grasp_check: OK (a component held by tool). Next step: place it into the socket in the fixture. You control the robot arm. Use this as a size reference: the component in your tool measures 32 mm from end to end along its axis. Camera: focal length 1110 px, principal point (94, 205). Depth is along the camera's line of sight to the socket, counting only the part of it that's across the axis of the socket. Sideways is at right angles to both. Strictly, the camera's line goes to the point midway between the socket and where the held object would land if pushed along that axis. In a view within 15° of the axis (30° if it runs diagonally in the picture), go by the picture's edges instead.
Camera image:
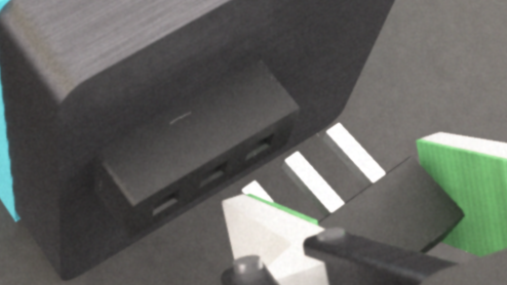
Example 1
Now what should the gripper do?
Swing the component's rear end 3° left and 2° toward the camera, pivoting on its leading end. Roll it 2° counterclockwise, as seen from its rear end. Shift the component 14.3 mm left and 9.7 mm toward the camera. Then guide it straight in.
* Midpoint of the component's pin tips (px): (289, 159)
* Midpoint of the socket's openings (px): (213, 173)
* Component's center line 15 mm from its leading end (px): (336, 211)
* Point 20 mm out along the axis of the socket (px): (271, 249)
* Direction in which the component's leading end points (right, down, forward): [-0.60, -0.74, 0.30]
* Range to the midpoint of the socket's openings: 23.3 cm
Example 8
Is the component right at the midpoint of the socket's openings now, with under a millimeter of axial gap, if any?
No
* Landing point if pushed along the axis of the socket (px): (276, 142)
